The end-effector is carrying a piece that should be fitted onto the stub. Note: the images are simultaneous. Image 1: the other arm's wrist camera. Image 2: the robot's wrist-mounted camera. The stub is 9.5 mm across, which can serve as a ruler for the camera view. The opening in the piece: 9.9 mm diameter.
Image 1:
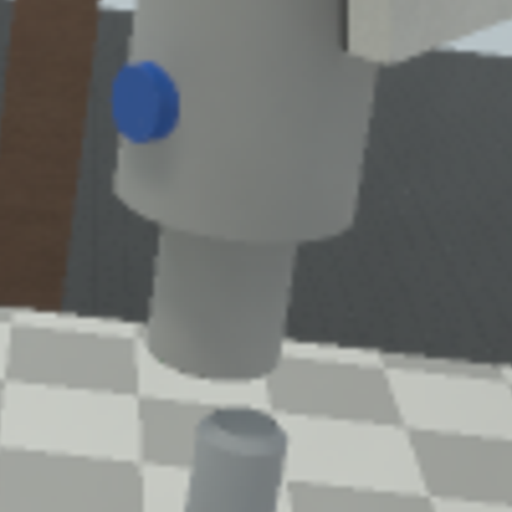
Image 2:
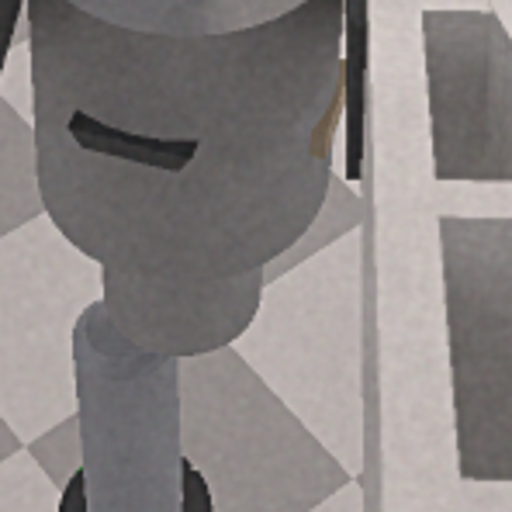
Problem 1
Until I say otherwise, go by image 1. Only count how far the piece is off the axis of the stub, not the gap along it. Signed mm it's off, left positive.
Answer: 4.5 mm
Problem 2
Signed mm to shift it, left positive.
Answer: -4.5 mm
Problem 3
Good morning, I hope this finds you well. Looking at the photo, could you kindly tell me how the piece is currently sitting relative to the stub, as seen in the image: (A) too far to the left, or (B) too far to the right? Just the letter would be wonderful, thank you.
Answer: A
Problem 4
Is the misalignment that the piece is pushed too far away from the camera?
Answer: Yes
